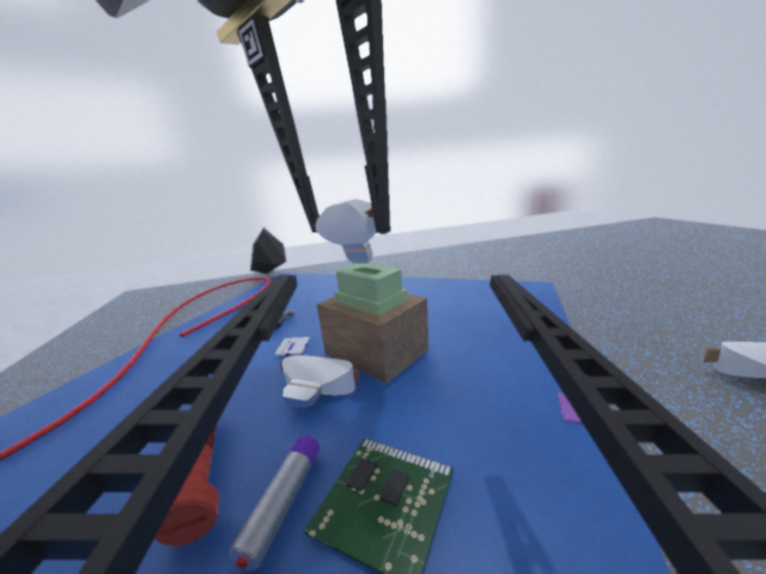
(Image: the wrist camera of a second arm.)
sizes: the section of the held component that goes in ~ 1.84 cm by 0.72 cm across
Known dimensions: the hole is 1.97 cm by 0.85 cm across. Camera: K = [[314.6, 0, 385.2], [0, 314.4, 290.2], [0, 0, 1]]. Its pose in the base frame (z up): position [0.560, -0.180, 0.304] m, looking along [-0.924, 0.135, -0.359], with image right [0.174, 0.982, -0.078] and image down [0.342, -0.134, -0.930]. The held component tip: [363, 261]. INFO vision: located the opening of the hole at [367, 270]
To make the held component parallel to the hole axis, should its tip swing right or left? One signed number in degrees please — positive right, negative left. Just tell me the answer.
-14

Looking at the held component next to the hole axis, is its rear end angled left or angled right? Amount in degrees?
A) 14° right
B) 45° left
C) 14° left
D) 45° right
C

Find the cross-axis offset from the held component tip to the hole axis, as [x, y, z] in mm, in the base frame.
[-2.2, 2.5, 0.0]

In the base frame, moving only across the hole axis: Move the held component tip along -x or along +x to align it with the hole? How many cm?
Unclear from this view: somewhere between 0.7 cm -x and 0.3 cm +x. A closer look or another angle would help.

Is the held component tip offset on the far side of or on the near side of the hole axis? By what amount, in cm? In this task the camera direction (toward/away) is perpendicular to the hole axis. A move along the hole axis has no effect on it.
Unclear from this view: probably between 0.6 cm to the near side and 0.5 cm to the far side. A closer look or another angle would help.

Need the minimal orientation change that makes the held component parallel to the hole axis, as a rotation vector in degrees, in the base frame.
[-14, -1, 0]

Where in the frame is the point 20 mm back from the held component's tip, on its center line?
[350, 229]

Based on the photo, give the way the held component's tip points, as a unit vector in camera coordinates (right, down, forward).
[0.32, 0.86, 0.39]

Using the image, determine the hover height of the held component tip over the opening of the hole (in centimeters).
0.6

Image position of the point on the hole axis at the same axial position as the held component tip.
[366, 260]

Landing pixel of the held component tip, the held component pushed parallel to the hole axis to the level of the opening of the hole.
[364, 272]

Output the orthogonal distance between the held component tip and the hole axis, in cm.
0.3
